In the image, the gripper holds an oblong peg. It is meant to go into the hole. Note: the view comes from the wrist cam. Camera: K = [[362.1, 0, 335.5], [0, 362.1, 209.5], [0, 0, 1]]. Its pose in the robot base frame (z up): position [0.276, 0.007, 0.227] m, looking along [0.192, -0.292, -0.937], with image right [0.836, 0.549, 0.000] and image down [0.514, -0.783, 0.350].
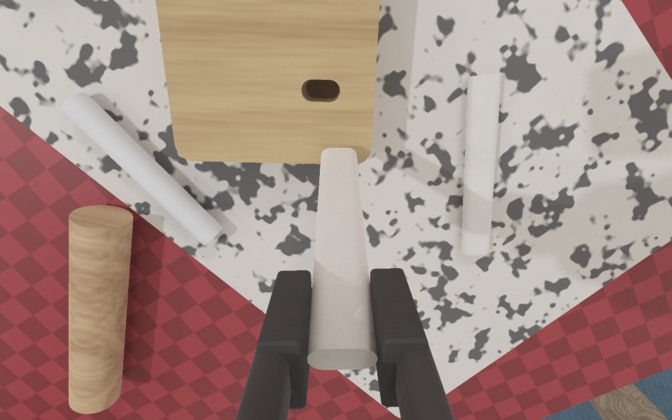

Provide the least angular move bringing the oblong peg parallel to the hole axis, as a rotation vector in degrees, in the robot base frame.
[-13, -9, 0]
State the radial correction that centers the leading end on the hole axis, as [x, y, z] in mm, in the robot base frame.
[-18.2, 15.5, 0.0]
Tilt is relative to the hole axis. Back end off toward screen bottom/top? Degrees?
Toward screen bottom, 15°
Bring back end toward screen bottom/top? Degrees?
Toward screen top, 15°
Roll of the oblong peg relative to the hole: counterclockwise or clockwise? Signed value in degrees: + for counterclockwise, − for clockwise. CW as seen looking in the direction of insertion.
3
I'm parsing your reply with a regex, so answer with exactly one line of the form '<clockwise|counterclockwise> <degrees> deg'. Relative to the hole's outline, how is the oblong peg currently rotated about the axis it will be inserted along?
counterclockwise 3 deg
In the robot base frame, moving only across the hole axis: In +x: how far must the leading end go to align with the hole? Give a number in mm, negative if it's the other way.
-18.2
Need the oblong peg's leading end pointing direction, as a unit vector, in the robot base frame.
[-0.15, 0.22, -0.96]
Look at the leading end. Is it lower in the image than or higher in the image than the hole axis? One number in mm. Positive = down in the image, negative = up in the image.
23.0
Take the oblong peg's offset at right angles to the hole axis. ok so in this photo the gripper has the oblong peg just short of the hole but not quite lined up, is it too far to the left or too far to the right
too far to the right
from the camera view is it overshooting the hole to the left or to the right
to the right
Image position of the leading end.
(338, 156)
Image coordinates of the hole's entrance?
(320, 90)
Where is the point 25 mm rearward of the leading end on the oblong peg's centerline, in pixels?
(339, 193)
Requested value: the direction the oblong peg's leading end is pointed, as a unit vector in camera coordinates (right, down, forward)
[0.00, -0.59, 0.81]
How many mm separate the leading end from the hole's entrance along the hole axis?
Hard to tell when looking along the axis: roughly 4 to 19 mm. A look from the side would settle it.
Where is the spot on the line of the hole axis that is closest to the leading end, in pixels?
(320, 91)
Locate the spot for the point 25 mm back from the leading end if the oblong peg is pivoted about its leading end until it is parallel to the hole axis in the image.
(339, 173)
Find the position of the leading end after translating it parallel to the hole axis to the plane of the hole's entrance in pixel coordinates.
(338, 153)
